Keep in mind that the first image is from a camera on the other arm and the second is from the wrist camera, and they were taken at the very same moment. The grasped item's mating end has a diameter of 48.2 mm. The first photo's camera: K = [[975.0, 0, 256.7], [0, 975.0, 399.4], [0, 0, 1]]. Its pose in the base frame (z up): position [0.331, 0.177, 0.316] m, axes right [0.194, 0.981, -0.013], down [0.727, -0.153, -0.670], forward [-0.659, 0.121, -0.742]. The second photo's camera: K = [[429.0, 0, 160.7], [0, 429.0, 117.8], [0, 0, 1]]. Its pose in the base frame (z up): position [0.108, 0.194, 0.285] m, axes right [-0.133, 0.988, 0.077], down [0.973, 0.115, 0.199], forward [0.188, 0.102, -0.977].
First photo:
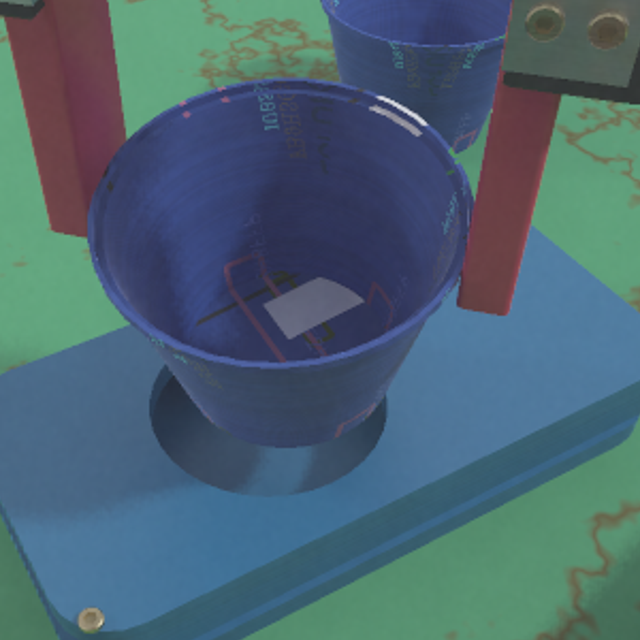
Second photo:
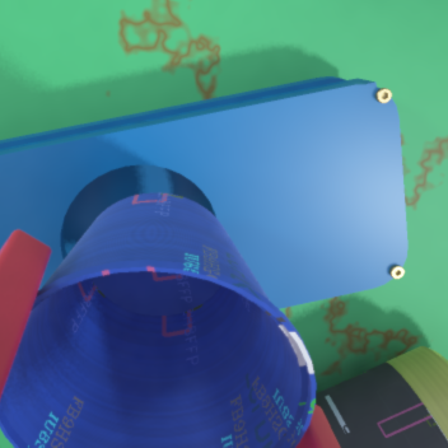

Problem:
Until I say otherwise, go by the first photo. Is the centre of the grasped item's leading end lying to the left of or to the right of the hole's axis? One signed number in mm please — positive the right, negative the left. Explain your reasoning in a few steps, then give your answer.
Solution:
Leading end at (287, 355), hole at (268, 400)
Gap along the axis ≈ 13.0 mm
Pushed straight in, it lands at (287, 394)
Its miss has a component of 19.0 px to the right
Scale that way ≈ 4.22 px/mm
Offset = 19.0 / 4.22 = 4.5 mm
=> 4.5
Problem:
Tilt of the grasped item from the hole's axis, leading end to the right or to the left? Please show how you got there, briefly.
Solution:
Leading end at (287, 355)
30 mm back along its center line: (282, 271)
If it were straight, that would be at (289, 252)
The difference has a component of 6.6 px to the left
At about 4.92 px/mm, that's 6.6 / 4.92 = 1.3 mm
Its rear end leans asin(1.3 / 30) = 2° that way, so its leading end points to the right
=> Right
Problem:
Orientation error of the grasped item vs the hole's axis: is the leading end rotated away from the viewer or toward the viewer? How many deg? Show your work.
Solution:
If it were straight, the grasped item would be seen about 45° from end-on
It's seen about 35° from end-on
Its rear end leans 45 - 35 = 10° toward the viewer, so its leading end points away from the viewer
=> Away, 10°
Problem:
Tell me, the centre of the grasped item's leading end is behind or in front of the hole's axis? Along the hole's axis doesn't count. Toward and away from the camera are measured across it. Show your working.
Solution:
The first photo: leading end at (287, 355), hole at (268, 400)
The second photo: leading end at (157, 257), hole at (140, 240)
Let g be the gap along the axis, d the offset away from the first photo's camera, and s the offset to the right in the first photo
s ≈ 4.5 mm
In the first photo it looks 10.2 mm out along the axis: 0.67 g + 0.74 d - 0.01 s = 10.2
In the second photo it looks 5.8 mm out along the axis: 0.46 g - 0.82 d + 0.34 s = 5.8
Solving: g = 13.0 mm, d = 2.1 mm
=> Behind
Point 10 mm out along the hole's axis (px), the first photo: (267, 371)
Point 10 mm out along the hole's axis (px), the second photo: (141, 255)
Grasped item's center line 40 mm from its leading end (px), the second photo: (151, 367)
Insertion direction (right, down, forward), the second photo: [-0.08, -0.20, 0.98]
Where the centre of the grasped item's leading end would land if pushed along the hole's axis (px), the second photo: (154, 239)
